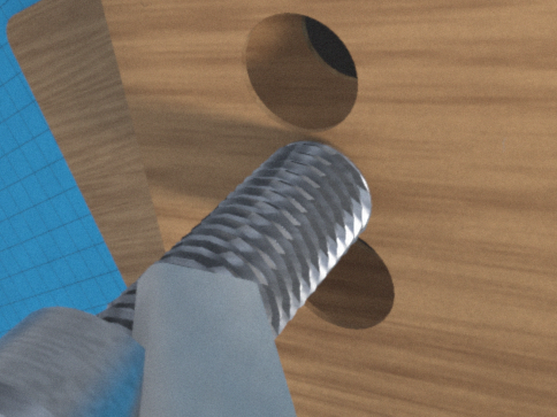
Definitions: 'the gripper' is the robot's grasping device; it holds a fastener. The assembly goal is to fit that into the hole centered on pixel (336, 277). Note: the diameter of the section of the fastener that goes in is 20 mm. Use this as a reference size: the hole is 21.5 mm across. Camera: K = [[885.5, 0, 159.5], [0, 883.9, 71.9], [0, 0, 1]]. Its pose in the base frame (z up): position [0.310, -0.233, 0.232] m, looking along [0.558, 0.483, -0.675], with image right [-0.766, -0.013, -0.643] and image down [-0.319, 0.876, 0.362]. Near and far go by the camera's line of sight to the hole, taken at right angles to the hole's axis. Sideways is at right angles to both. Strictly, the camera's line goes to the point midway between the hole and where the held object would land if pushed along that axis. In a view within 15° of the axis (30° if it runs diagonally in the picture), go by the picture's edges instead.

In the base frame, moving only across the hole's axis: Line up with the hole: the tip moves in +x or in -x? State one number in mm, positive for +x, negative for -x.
-5

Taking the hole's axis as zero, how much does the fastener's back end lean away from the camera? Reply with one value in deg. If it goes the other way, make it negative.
0

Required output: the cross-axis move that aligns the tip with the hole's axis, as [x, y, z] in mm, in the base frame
[-4.9, 17.6, 0.1]

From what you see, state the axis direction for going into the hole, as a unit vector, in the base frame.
[0.09, 0.03, -1.00]

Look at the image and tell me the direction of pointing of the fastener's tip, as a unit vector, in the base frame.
[0.09, 0.03, -1.00]

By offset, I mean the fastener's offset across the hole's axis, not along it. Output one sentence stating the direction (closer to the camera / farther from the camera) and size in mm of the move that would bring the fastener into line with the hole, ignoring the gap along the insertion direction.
Move it 14 mm farther from the camera.

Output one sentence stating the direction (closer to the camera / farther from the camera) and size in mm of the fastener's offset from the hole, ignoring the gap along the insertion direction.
The fastener is 14 mm closer to the camera.

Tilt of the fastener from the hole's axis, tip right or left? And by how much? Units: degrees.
0°

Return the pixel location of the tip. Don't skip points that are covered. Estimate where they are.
(320, 189)

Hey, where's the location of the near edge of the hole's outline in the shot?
(367, 243)

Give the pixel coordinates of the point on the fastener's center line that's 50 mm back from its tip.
(152, 367)

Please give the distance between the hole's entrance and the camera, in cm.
16.5 cm

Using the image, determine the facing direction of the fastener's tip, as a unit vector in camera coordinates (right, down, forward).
[0.57, -0.36, 0.74]

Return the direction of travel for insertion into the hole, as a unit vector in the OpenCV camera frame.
[0.57, -0.36, 0.74]

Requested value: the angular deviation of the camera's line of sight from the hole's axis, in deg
43°

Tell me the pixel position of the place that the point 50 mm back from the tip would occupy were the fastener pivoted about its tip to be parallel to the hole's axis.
(152, 367)

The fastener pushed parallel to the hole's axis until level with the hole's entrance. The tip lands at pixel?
(322, 186)

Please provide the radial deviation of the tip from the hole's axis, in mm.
18 mm
